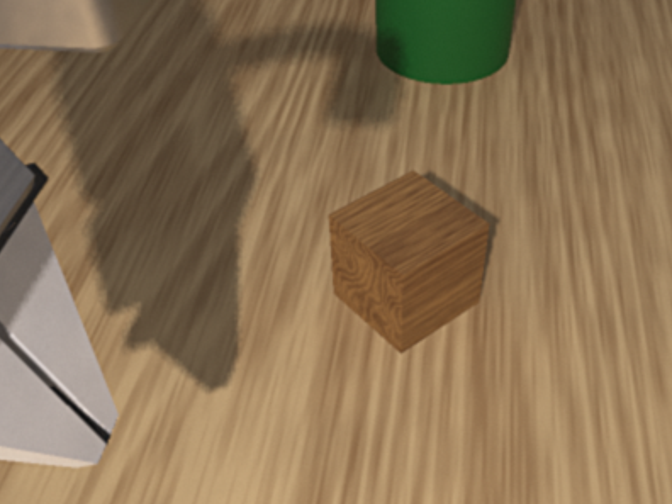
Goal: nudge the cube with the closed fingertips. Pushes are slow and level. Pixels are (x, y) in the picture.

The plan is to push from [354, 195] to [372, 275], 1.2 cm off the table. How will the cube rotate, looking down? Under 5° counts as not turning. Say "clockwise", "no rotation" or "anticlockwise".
anticlockwise

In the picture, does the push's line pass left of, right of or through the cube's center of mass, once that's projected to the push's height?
Left of it
